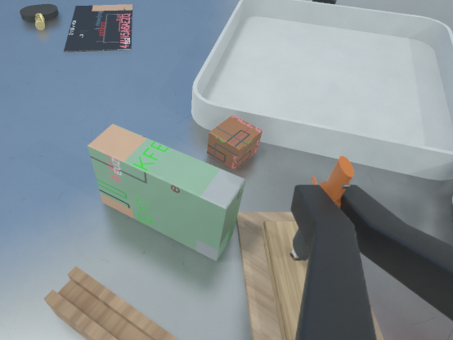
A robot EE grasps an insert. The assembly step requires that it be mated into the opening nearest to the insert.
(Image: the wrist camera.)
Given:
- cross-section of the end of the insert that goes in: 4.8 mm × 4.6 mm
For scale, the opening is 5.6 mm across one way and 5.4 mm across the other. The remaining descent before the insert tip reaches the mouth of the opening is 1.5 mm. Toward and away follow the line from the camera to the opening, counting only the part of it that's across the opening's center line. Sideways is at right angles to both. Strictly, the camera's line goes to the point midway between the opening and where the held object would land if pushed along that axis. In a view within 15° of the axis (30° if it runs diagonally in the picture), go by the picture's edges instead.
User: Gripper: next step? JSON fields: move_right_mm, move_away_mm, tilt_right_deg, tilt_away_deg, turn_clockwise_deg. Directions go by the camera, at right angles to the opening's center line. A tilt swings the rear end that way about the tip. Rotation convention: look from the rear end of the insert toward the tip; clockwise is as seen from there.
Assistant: {"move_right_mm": 0.0, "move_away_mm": 0.0, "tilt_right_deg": 0, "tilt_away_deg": 0, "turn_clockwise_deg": 0}

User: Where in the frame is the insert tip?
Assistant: (297, 253)

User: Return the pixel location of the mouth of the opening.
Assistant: (296, 255)

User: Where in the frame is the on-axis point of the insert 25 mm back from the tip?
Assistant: (316, 219)

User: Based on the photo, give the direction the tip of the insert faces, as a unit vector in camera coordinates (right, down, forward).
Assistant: [0.00, 0.62, 0.79]

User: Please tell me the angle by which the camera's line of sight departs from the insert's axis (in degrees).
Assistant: 35°

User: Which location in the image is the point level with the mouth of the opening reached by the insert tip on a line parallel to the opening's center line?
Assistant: (296, 255)

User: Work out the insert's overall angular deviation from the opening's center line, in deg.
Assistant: 0°
